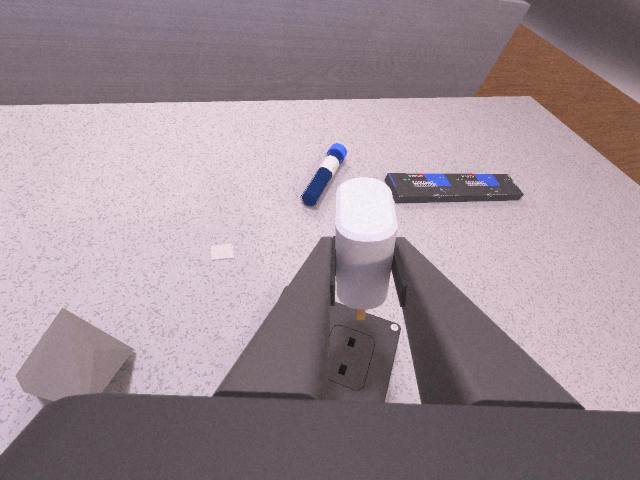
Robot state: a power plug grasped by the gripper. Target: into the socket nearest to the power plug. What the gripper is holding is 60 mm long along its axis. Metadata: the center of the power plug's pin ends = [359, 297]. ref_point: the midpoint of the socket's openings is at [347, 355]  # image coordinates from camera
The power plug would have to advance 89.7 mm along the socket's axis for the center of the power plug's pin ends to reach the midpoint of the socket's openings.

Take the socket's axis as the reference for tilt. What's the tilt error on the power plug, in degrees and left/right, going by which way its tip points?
8° right
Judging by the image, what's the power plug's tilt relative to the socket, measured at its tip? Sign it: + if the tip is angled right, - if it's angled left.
8°
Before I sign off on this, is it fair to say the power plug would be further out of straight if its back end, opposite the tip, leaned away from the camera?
Yes
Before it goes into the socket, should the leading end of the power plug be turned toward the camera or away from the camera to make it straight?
away
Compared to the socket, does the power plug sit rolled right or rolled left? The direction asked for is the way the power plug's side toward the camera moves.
right
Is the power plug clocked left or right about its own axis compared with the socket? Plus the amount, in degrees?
right, 17°
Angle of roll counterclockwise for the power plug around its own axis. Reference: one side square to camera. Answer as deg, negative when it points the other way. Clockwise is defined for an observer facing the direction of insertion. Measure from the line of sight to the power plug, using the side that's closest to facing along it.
5
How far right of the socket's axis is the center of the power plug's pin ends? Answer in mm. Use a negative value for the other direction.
-2.9
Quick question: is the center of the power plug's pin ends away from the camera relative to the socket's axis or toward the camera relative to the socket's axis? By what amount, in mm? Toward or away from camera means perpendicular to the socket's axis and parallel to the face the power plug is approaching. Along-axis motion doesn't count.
toward, 7.1 mm
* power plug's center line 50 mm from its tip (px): [364, 222]
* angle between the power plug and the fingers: 75°
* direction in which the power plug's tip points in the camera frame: [0.04, 0.74, 0.67]
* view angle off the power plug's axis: 38°
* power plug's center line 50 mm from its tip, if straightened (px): [378, 232]
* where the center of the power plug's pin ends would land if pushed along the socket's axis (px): [340, 363]
